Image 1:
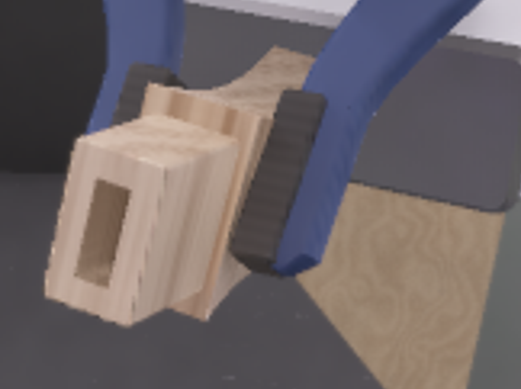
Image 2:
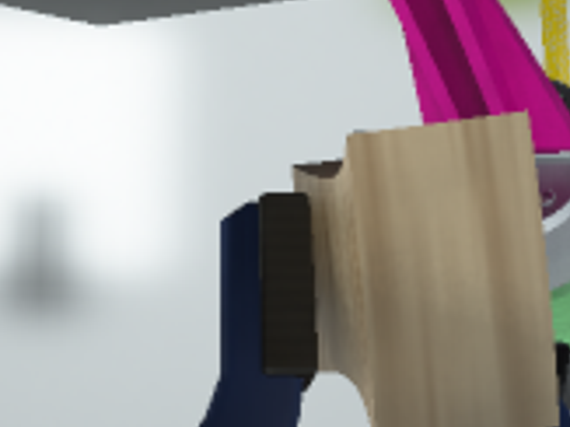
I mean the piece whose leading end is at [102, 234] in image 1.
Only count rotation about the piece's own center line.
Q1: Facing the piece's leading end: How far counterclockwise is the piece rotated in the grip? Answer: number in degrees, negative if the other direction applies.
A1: -6
